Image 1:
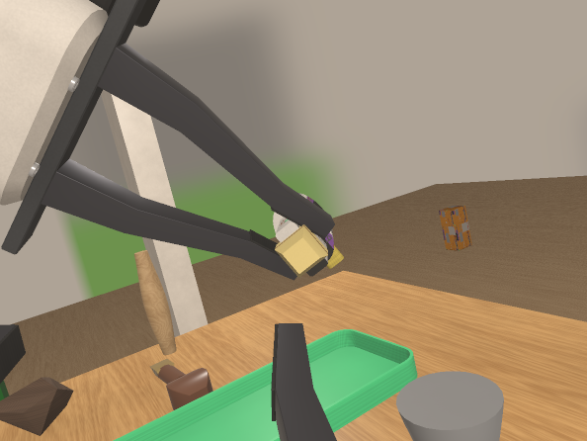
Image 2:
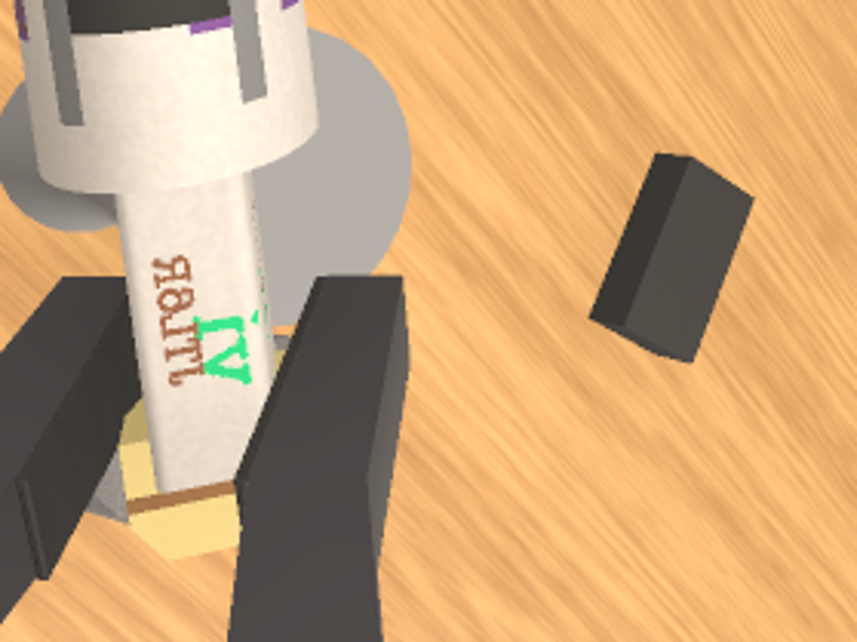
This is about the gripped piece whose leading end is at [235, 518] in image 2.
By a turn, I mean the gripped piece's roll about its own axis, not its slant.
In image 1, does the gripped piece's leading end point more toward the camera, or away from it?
Toward

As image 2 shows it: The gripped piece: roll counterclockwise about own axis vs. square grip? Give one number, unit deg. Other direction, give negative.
16.4

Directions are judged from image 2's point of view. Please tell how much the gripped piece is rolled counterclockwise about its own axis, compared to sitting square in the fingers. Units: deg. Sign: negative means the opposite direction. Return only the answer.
16.4

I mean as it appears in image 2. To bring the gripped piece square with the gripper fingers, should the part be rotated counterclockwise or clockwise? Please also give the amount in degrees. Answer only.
Clockwise, 16.4°
